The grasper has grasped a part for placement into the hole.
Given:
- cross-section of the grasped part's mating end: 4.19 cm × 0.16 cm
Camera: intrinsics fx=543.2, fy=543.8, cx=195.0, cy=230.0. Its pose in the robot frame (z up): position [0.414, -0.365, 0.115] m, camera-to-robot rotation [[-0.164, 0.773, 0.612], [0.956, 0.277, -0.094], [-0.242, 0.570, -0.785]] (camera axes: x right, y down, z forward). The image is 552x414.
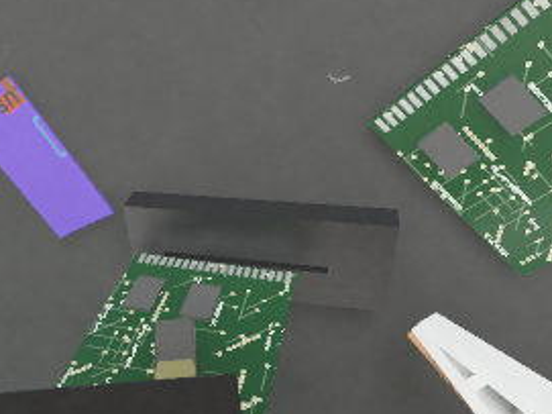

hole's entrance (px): [242, 262]
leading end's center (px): [214, 264]
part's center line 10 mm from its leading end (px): [203, 290]
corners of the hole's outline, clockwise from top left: [163, 251], [327, 267], [327, 273], [164, 257]
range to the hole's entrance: 14.0 cm
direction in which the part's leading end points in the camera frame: [0.29, -0.56, 0.77]
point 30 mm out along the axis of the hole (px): [218, 349]
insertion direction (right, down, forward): [0.24, -0.57, 0.78]
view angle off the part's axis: 42°
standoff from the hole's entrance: 2 mm
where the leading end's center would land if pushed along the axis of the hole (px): [216, 258]
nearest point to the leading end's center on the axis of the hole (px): [241, 268]
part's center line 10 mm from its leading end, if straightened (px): [205, 290]
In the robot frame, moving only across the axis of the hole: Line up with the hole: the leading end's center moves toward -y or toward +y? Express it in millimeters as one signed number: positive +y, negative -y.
7
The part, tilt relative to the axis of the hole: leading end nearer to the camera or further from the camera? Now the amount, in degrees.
1° nearer
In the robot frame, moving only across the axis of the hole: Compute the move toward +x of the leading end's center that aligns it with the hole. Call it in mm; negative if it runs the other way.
-1
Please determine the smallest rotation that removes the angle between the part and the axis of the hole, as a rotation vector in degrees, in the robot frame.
[-3, -1, 0]
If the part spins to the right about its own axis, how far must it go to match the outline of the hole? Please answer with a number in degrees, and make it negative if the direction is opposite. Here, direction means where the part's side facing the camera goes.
0
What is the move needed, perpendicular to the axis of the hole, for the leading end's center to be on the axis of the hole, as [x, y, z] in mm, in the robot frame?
[-1.5, 6.8, 0.0]
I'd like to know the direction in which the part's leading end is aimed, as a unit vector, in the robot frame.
[-0.01, 0.05, -1.00]
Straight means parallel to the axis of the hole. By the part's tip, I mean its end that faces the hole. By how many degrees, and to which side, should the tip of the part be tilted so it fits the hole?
3° to the left
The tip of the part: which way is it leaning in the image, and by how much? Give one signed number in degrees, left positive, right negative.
-3°
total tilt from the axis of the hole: 3°
